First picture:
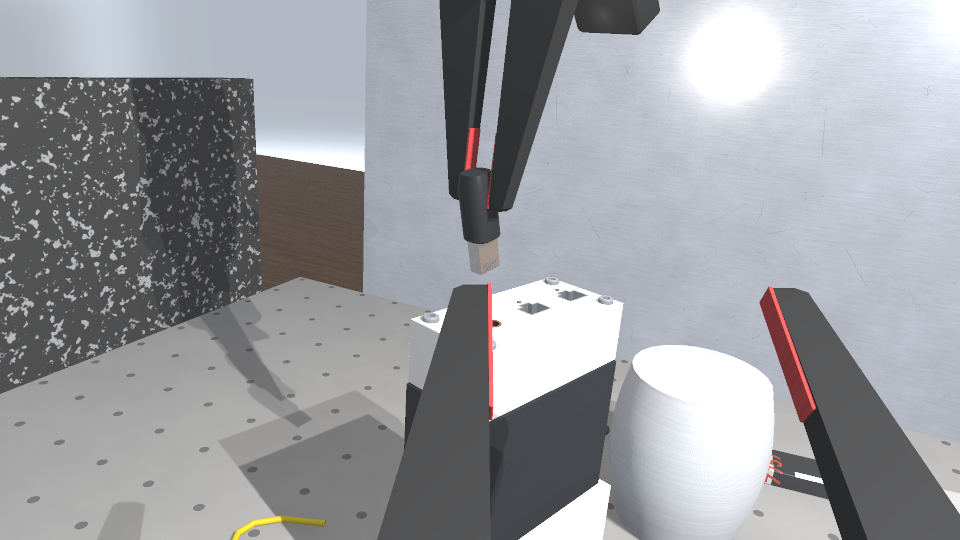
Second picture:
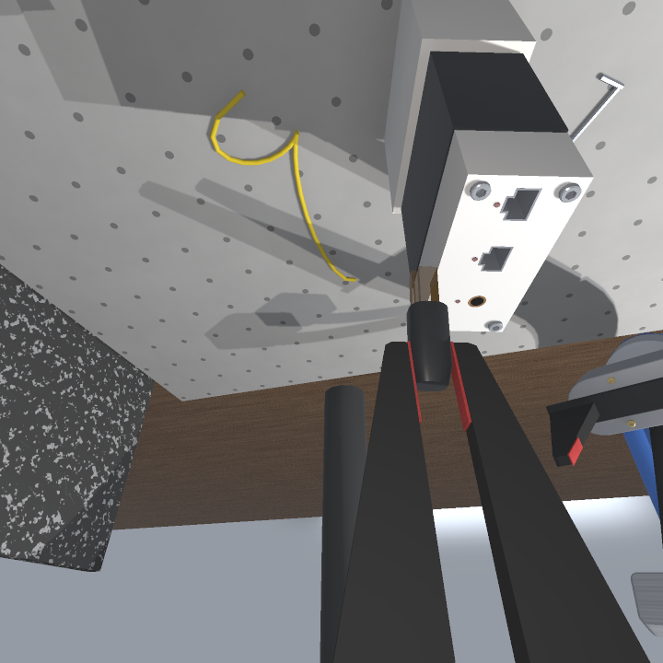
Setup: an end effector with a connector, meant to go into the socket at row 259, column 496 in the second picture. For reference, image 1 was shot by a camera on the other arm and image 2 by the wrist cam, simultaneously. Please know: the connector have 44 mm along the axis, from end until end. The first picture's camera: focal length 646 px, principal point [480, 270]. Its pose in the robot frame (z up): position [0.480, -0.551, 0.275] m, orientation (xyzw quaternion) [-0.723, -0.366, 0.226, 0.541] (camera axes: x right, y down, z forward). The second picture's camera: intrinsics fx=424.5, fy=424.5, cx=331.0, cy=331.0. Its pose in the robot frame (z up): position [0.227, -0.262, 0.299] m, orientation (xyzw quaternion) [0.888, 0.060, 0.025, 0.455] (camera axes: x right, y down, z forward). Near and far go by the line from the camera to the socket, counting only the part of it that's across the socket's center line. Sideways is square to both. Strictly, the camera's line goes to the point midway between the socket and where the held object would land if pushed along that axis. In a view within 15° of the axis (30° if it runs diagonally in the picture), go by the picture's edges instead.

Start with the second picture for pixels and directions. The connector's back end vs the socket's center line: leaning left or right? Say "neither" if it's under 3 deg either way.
Left

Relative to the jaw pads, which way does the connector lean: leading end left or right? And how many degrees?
2 deg right

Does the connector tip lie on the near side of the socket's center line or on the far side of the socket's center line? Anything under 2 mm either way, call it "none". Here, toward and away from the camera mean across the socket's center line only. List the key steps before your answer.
The second picture: leading end at [424, 274], socket at [496, 259]
The first picture: leading end at [485, 268], socket at [534, 308]
Let g be the gap along the axis, d the offset away from the second picture's camera, and s the offset to the right in the second picture
s ≈ -27.0 mm
In the second picture it looks -3.0 mm out along the axis: 0.74 g + 0.67 d + 0.07 s = -3.0
In the first picture it looks 15.2 mm out along the axis: 0.93 g - 0.35 d - 0.09 s = 15.2
Solving: g = 9.3 mm, d = -11.9 mm
=> Near side

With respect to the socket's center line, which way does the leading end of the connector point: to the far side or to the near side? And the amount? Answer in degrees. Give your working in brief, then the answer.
Leading end at [424, 274]
30 mm back along its center line: [428, 347]
If it were straight, that would be at [435, 339]
The difference has a component of 8.5 px to the far side
At about 1.63 px/mm, that's 8.5 / 1.63 = 5.2 mm
Its back end leans asin(5.2 / 30) = 10° that way, so its leading end points to the near side
=> 10 deg to the near side
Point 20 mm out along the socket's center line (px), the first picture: [539, 262]
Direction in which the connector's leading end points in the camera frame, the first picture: [0.10, 0.90, 0.43]
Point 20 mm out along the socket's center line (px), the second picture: [508, 298]
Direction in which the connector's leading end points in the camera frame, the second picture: [0.04, -0.91, 0.41]
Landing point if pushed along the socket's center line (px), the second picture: [421, 257]
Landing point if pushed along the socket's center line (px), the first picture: [483, 288]
